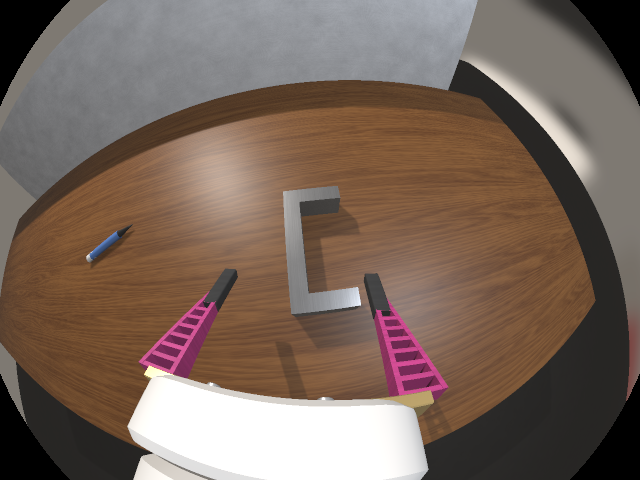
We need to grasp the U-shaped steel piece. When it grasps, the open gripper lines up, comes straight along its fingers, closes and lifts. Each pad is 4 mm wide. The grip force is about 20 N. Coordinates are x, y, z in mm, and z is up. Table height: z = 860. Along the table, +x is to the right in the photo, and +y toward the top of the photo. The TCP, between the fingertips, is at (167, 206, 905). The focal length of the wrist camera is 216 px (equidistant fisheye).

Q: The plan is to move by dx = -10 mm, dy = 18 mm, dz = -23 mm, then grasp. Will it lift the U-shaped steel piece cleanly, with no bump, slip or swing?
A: Yes.

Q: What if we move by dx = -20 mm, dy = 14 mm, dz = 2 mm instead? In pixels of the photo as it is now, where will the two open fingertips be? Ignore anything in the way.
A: (214, 252) and (333, 256)

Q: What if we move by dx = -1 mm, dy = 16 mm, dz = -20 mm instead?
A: (247, 260) and (356, 263)
